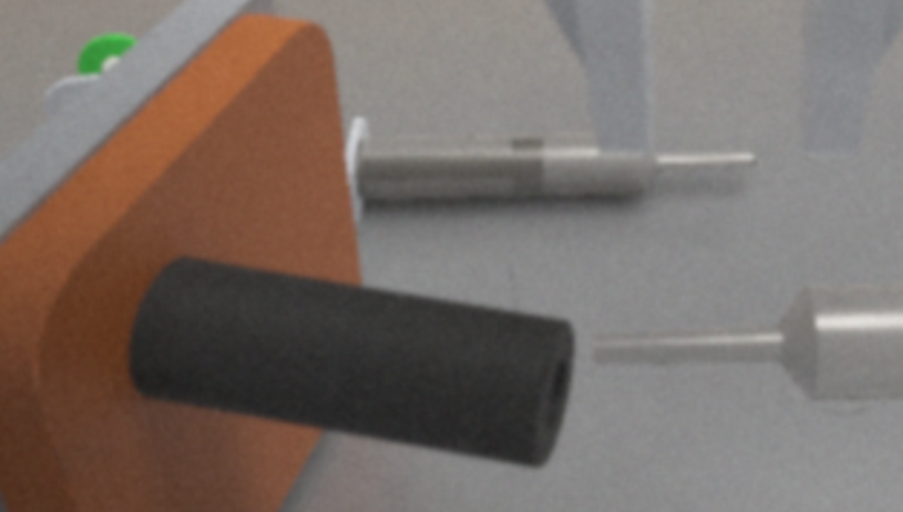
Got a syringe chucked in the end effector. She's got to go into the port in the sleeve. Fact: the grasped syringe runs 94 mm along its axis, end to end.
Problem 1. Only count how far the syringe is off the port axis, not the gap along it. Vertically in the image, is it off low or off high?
High
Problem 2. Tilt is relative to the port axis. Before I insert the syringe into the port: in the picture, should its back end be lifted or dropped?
Dropped
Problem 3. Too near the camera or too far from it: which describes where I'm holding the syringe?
Too near the camera.
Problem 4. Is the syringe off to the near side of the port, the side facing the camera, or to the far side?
near
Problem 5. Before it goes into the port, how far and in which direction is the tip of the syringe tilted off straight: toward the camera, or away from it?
12° toward the camera
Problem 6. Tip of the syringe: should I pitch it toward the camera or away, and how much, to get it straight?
Away, 12°
